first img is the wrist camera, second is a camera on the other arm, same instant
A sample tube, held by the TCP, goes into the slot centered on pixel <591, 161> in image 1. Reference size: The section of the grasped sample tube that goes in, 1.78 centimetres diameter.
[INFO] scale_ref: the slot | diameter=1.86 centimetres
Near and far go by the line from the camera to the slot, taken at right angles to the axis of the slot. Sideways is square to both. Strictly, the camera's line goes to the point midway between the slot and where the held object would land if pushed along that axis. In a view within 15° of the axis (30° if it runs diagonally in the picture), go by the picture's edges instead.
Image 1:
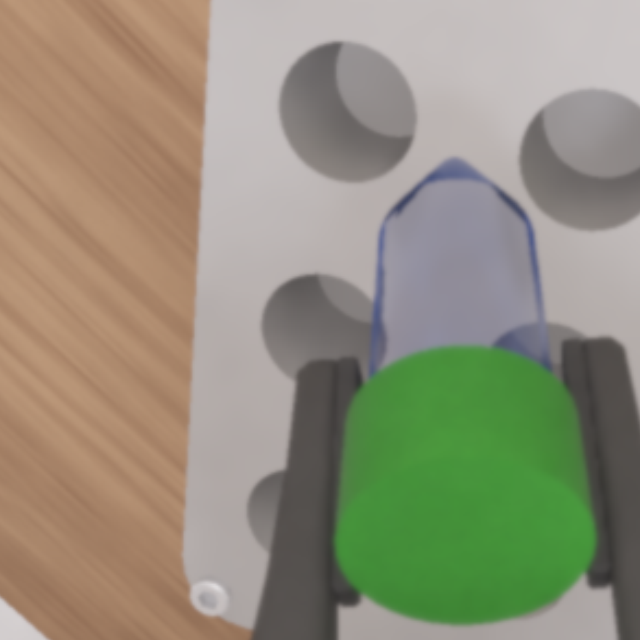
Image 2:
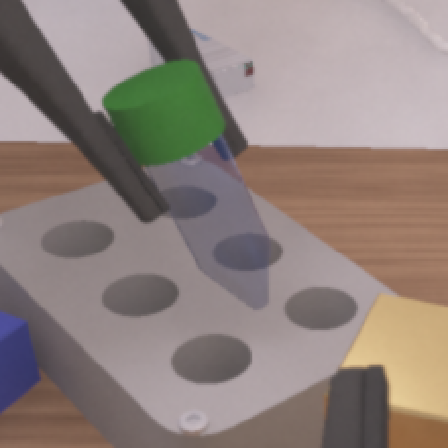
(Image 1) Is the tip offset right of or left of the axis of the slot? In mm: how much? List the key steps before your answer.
Tip at (454, 172), slot at (591, 161)
Gap along the axis ≈ 6.9 mm
Pushed straight in, it lands at (464, 158)
Its miss has a component of 114.0 px left
Scale that way ≈ 7.8 px/mm
Offset = 114.0 / 7.8 = 14.6 mm
Answer: left, 14.6 mm

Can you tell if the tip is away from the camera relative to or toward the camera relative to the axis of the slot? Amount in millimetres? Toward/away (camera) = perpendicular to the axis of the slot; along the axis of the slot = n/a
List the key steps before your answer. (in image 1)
Image 1: tip at (454, 172), slot at (591, 161)
Image 2: tip at (260, 304), slot at (211, 358)
Let g be the gap along the axis, d the offset away from image 1's camera, and s the offset to the right in image 1
s ≈ -14.6 mm
In image 1 it looks 6.0 mm out along the axis: 0.26 g + 0.95 d + 0.19 s = 6.0
In image 2 it looks 11.9 mm out along the axis: 0.77 g + 0.62 d - 0.14 s = 11.9
Solving: g = 6.9 mm, d = 7.4 mm
Answer: away, 7.4 mm

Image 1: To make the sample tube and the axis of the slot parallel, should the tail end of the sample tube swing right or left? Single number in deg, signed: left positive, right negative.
17

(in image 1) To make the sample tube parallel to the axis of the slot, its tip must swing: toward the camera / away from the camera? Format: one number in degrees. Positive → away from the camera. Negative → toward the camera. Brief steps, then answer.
Tip at (454, 172)
50 mm back along its center line: (463, 466)
If it were straight, that would be at (339, 332)
The difference has a component of 80.0 px away from the camera
At about 10.06 px/mm, that's 80.0 / 10.06 = 8.0 mm
Its tail end leans asin(8.0 / 50) = 9° that way, so its tip points toward the camera
Answer: 9
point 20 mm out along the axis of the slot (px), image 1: (577, 208)
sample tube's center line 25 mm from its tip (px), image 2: (218, 219)
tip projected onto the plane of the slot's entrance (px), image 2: (261, 326)
